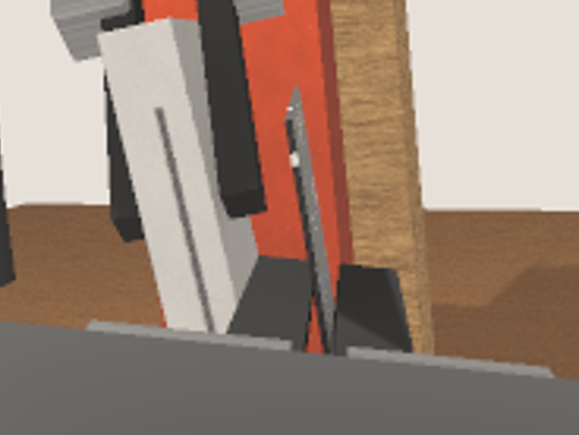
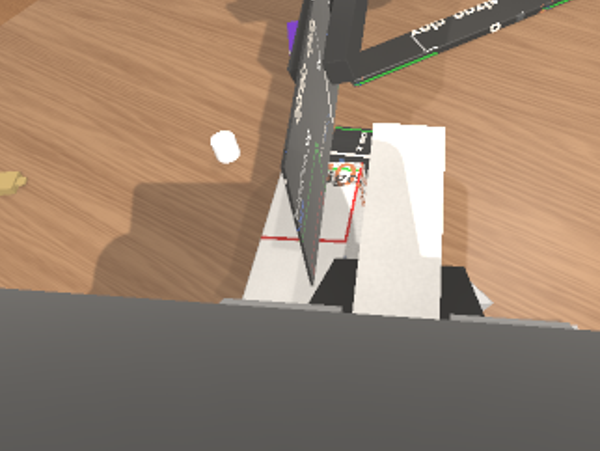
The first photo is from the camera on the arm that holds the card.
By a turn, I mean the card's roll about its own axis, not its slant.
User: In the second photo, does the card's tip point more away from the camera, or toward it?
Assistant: toward
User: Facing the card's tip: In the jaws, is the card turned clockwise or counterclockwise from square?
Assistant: clockwise
